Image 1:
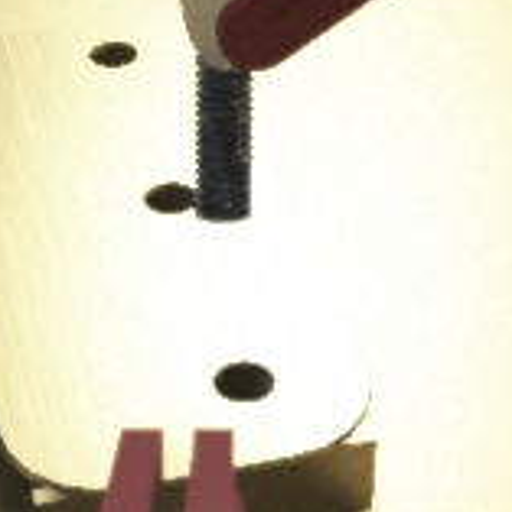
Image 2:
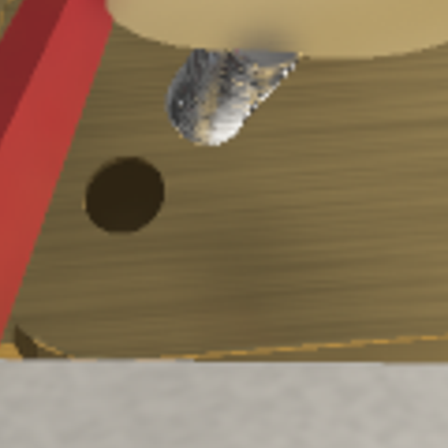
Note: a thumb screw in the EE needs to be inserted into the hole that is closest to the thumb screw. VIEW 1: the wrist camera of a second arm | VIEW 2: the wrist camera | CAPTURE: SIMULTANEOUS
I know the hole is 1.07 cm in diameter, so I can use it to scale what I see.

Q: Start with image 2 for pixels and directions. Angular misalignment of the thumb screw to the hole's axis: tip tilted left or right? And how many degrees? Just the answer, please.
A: 17 degrees left
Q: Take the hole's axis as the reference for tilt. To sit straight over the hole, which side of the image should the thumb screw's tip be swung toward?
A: Right
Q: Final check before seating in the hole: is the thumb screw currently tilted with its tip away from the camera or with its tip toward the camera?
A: It is tilted with its tip 11° away from the camera.
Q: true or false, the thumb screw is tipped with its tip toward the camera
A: false
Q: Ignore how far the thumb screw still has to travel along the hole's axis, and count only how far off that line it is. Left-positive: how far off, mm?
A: -12 mm
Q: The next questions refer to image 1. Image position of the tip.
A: (223, 216)
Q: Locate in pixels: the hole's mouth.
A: (244, 381)
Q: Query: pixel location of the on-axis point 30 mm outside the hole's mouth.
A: (244, 239)
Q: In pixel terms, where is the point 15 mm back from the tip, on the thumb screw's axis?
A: (223, 126)
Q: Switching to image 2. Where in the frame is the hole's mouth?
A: (124, 194)
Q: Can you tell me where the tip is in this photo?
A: (204, 105)
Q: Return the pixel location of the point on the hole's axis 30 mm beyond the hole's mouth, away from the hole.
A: (92, 97)
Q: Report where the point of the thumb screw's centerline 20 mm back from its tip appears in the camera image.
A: (251, 45)
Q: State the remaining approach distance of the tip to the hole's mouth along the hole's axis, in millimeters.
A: 25 mm
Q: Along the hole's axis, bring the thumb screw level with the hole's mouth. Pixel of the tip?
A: (219, 186)
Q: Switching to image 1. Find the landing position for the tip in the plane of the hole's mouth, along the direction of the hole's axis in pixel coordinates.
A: (224, 333)
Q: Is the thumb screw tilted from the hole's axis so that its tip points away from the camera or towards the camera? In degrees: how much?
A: 20 degrees towards
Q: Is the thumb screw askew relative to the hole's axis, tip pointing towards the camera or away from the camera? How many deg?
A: 20 degrees towards
